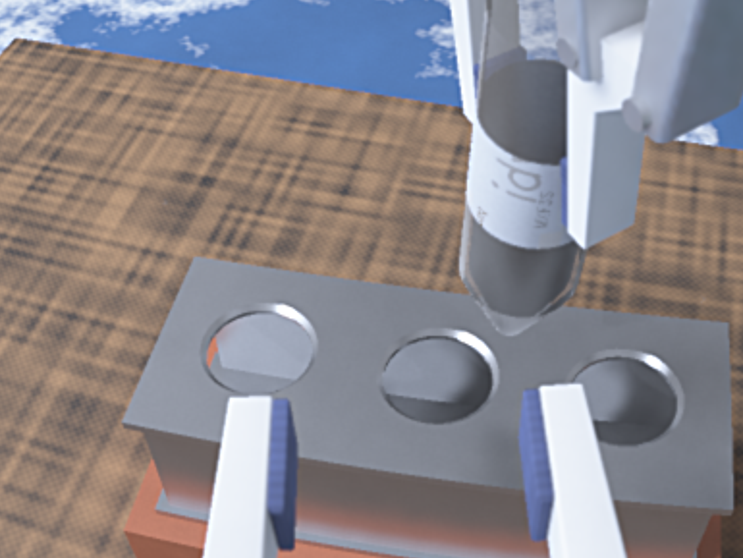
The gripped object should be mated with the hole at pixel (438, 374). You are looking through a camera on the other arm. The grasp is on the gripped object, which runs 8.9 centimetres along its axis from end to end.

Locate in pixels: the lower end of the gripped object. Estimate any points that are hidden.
(509, 323)

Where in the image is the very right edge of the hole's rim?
(493, 377)

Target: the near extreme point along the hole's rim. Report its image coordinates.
(434, 419)

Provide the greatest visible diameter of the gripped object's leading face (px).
28

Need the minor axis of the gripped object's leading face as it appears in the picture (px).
23

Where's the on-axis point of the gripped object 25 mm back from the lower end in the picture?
(521, 257)

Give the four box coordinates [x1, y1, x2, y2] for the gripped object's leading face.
[495, 312, 523, 335]

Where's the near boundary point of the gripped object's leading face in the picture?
(508, 335)

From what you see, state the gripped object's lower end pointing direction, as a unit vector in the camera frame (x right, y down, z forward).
[-0.04, 0.71, 0.71]

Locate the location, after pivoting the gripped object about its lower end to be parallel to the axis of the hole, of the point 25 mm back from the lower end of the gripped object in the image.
(516, 243)

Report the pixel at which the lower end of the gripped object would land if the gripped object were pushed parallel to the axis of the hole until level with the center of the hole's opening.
(503, 386)

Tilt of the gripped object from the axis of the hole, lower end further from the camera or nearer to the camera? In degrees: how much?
8° further

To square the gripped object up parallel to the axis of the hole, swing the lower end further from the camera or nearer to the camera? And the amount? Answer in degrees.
8° nearer

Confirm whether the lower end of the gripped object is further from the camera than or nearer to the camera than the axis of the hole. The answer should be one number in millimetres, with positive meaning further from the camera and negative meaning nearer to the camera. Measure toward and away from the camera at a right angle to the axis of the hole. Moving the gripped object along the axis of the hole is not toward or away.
-2.6

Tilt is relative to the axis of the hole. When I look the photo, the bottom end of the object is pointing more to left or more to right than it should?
left

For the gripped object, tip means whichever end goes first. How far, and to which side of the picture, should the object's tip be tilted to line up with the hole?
2° to the right
